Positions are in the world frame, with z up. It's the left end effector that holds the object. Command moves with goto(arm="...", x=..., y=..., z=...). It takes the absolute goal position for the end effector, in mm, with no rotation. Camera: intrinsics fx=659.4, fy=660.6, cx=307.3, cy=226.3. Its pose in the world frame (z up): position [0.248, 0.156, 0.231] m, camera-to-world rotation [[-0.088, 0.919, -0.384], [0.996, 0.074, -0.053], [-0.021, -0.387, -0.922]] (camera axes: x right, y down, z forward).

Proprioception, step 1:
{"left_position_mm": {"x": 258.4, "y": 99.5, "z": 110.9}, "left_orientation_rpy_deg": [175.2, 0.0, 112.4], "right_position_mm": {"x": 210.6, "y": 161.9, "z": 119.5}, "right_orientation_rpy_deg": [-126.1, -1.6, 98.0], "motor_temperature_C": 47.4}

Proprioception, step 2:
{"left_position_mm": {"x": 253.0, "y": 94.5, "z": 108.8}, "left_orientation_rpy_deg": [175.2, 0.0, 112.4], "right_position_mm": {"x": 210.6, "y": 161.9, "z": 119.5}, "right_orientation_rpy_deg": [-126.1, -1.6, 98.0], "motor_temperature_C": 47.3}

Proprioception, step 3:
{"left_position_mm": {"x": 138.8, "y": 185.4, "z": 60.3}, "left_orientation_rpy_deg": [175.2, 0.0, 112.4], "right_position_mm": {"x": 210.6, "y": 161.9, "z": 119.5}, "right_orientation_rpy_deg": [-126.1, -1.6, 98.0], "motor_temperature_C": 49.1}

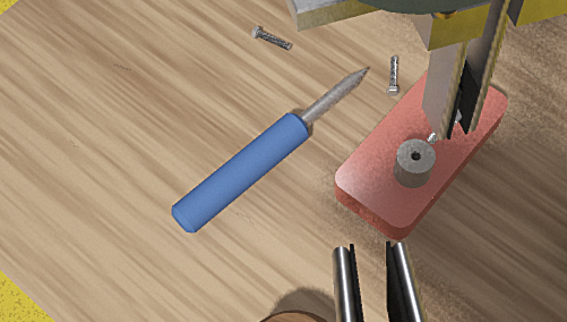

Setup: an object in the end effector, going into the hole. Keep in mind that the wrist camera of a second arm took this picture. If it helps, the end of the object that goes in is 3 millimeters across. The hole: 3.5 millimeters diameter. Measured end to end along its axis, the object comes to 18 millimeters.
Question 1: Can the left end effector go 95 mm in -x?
goto(arm="left", x=43.8, y=185.4, z=60.3)
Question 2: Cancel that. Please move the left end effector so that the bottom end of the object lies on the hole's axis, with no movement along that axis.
goto(arm="left", x=131.7, y=183.4, z=60.3)
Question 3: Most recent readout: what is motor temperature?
49.1 C
